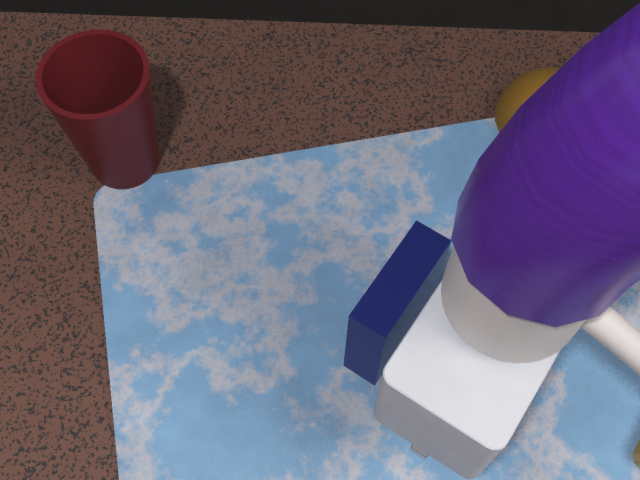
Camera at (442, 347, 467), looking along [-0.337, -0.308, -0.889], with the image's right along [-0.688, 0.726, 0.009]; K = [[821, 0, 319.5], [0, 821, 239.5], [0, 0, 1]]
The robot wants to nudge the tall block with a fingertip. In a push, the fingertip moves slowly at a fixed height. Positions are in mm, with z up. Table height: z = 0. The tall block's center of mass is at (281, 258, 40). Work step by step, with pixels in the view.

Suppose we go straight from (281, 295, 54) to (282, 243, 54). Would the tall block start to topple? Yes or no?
Center of mass: (394, 306)
Path: (449, 340) to (374, 279)
The push is 54 mm up, and the edge of the base is 11 mm past the center of mass.
Tipping takes table friction over about 0.2, and most tables have more.
Answer: Yes
